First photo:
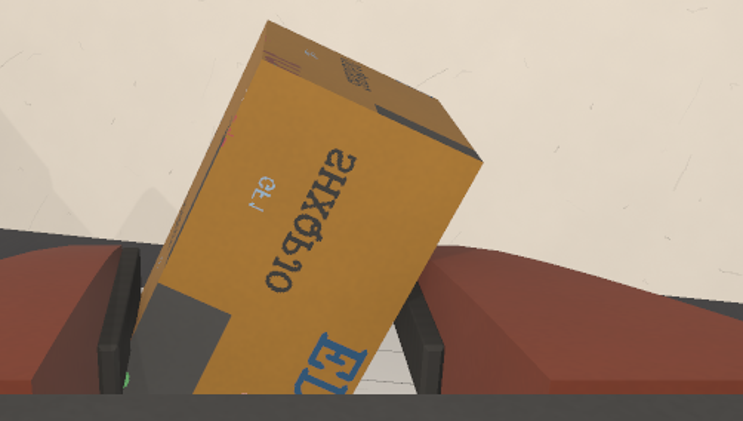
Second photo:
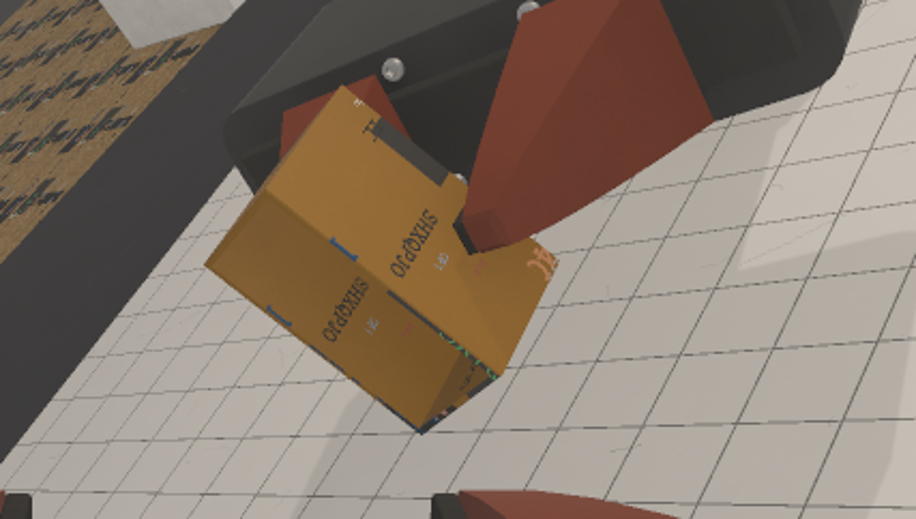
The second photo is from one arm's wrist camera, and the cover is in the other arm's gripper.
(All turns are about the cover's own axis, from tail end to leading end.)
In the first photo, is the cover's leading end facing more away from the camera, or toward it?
Away

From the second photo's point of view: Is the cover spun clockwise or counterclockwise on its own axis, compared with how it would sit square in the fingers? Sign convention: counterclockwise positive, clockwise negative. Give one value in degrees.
24

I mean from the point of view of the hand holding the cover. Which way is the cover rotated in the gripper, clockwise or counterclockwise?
Clockwise

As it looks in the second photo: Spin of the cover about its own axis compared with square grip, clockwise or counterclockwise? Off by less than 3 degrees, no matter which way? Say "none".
Counterclockwise
